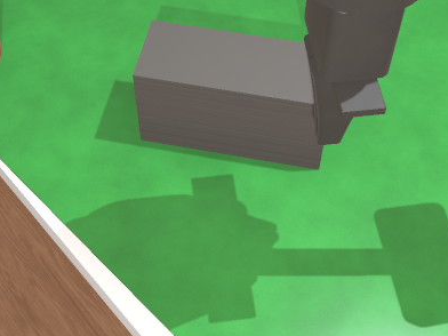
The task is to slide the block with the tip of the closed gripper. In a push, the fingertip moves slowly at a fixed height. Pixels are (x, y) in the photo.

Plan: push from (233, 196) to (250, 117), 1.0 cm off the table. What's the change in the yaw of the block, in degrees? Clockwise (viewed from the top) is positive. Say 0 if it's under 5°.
-22
